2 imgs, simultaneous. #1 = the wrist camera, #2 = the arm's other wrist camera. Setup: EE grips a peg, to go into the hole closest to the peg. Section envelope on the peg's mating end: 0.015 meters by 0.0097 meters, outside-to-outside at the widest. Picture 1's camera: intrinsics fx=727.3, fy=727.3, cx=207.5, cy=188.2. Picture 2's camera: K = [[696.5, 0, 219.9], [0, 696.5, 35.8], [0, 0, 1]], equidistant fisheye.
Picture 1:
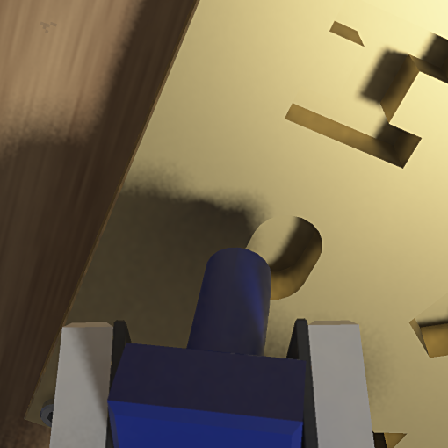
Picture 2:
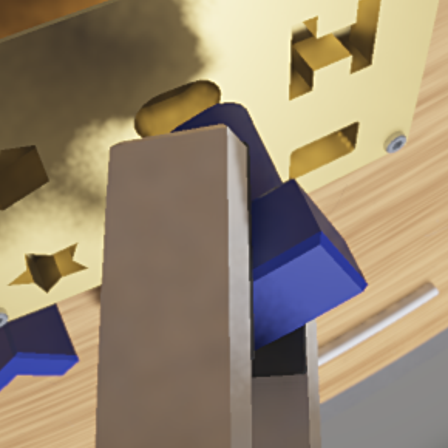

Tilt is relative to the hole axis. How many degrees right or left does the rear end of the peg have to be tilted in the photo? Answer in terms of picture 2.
7.4° right.
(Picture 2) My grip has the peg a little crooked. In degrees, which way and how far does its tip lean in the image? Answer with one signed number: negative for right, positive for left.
-7.4°
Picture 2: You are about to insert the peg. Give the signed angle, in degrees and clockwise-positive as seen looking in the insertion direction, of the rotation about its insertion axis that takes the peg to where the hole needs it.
+23.5°
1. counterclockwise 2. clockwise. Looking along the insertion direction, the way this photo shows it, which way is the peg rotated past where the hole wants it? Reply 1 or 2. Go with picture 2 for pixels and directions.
1
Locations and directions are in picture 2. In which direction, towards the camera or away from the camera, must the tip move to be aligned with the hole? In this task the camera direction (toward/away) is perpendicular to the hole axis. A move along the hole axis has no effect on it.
away
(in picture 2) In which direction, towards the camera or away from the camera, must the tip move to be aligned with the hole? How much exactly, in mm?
away, 7.0 mm
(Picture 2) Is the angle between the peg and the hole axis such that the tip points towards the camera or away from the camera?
away
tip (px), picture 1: [238, 286]
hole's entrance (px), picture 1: [279, 258]
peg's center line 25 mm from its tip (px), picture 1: [213, 424]
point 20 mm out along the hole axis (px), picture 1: [283, 336]
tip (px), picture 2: [206, 132]
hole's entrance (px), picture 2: [178, 110]
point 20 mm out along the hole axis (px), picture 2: [229, 193]
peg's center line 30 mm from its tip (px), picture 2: [273, 290]
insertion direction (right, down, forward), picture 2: [-0.45, -0.60, 0.67]
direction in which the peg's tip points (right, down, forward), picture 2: [-0.31, -0.61, 0.73]
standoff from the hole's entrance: 12.4 mm
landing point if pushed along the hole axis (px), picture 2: [174, 82]
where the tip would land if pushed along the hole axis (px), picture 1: [239, 242]
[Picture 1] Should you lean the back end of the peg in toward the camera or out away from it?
toward
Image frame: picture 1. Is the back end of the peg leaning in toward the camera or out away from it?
away
